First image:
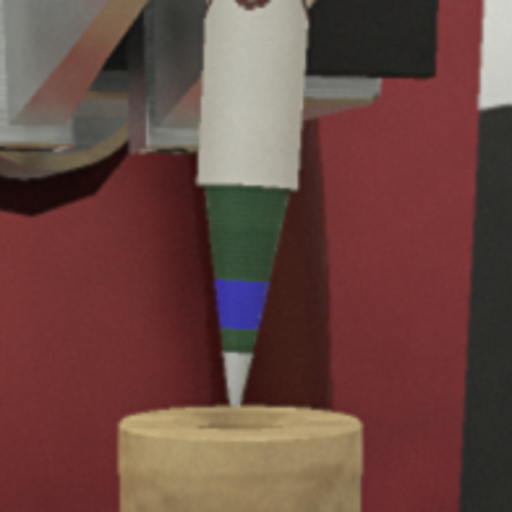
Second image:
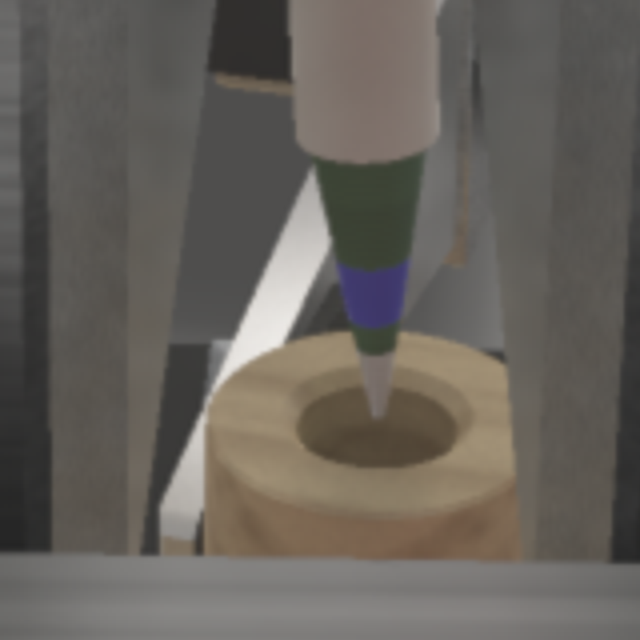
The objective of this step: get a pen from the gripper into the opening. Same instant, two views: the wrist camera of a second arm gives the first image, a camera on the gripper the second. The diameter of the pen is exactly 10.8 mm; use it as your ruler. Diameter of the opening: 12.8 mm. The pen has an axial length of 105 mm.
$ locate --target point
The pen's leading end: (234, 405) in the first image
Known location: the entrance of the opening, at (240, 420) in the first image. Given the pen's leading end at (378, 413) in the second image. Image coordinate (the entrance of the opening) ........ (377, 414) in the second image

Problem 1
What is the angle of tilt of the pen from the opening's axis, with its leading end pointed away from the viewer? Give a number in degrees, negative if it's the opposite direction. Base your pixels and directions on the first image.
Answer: -1
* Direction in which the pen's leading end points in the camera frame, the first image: [-0.06, 0.97, 0.23]
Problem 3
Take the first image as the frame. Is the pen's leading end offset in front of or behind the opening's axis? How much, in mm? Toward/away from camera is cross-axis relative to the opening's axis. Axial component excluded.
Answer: 2.2 mm behind
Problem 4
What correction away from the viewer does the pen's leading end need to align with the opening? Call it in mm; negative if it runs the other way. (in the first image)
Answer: -2.2
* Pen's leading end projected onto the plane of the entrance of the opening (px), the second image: (378, 430)
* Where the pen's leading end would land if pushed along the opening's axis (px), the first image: (234, 417)
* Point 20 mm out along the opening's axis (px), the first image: (240, 234)
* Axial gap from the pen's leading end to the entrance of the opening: 1.4 mm
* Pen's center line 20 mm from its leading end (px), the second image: (369, 176)
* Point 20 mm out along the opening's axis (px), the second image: (384, 180)
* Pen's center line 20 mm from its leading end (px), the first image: (245, 222)
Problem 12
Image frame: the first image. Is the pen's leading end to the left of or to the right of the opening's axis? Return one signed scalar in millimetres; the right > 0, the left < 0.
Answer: -0.6
